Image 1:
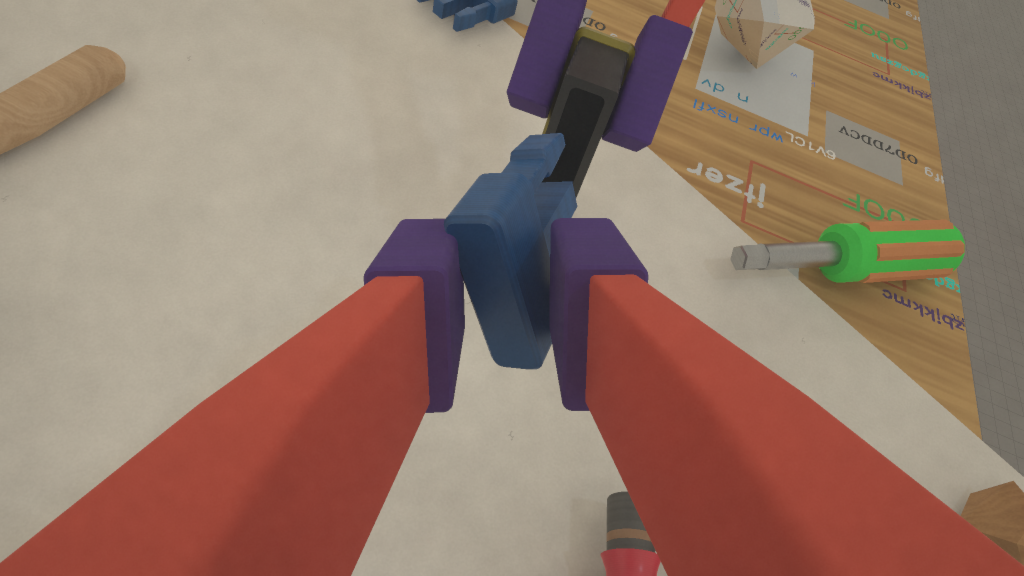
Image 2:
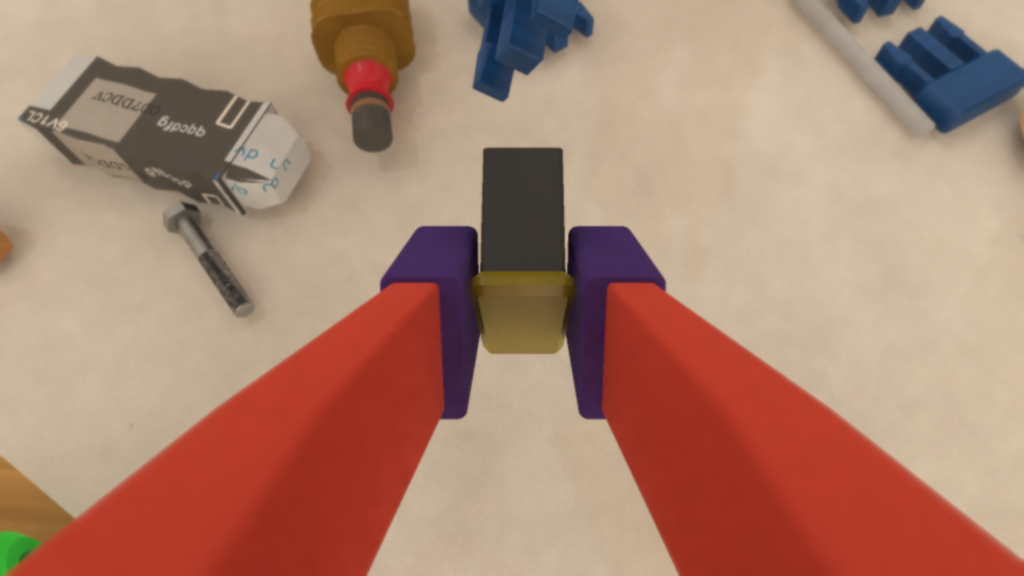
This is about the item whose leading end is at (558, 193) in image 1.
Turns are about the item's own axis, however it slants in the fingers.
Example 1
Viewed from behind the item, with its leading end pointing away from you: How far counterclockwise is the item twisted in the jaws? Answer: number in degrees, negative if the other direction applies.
+15.1
